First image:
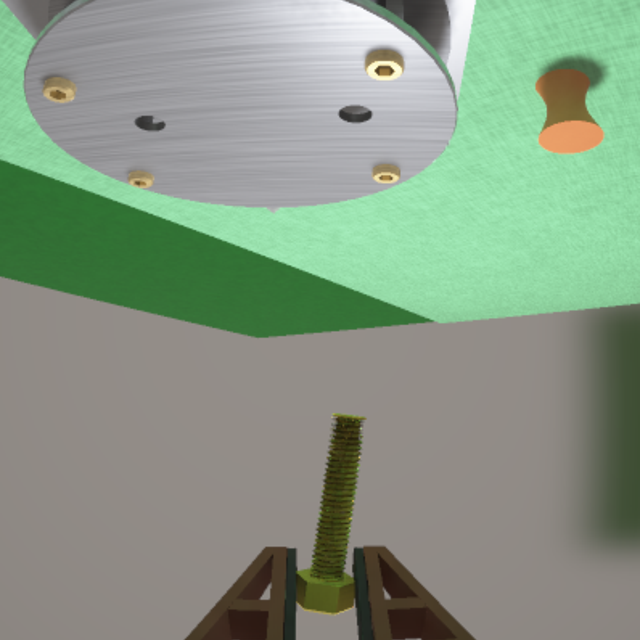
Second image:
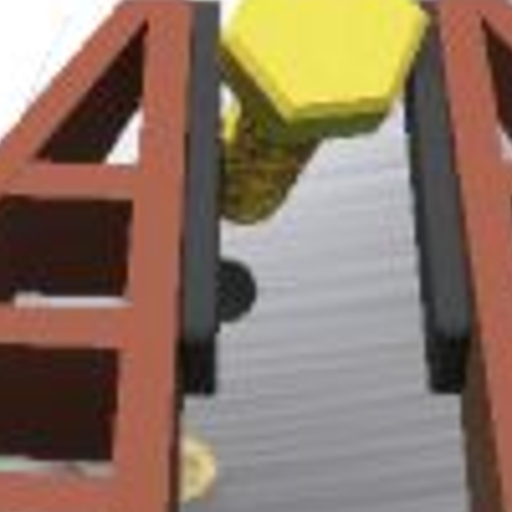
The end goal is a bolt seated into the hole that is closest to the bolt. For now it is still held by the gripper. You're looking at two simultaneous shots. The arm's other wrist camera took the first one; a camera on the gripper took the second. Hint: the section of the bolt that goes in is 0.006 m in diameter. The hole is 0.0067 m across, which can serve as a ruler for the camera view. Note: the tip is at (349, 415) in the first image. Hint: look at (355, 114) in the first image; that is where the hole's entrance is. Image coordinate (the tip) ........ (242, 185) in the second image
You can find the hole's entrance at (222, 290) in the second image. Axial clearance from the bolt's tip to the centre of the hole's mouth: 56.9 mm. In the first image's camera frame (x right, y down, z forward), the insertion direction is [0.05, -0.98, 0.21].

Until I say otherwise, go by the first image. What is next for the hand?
Tilt the bolt's rear end 5° to the right and 3° nearer to the camera, pivoting on its tip. Shift the bolt 0.6 mm to the left. Then guide it straight in.
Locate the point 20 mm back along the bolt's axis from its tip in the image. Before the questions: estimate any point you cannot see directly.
(333, 530)
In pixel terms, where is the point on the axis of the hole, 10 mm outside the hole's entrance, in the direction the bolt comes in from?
(354, 159)
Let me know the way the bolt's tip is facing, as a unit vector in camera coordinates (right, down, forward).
[0.13, -0.98, 0.15]
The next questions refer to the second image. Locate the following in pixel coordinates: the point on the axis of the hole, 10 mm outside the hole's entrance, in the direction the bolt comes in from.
(225, 276)
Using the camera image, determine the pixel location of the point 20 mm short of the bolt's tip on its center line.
(287, 102)
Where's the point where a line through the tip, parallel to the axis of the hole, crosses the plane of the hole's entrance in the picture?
(216, 291)
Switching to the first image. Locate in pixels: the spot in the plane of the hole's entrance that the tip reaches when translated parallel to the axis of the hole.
(358, 114)
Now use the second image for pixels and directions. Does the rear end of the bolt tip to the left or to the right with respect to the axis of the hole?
Right
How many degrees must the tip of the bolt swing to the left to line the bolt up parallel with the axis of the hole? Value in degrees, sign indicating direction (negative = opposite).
-5
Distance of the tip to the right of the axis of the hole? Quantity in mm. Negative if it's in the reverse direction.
-0.6
